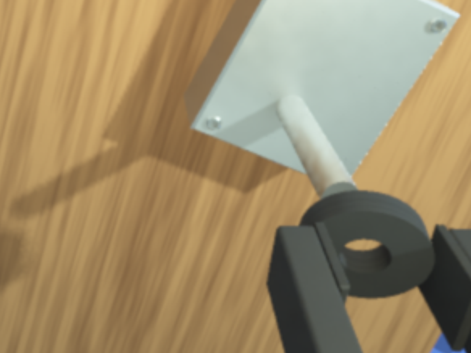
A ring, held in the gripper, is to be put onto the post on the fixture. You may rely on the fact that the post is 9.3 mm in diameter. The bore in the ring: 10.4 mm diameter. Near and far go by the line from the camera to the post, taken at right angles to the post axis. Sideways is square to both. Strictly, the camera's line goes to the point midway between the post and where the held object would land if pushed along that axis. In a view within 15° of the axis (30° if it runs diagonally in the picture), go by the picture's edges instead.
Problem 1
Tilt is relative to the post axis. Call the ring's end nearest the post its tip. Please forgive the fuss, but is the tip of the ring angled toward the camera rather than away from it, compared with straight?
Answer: Yes

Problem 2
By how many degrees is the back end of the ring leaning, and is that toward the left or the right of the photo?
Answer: 14°, toward the left.

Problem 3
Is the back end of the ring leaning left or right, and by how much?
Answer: Left, 14°

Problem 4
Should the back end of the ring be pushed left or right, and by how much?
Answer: Right, 14°
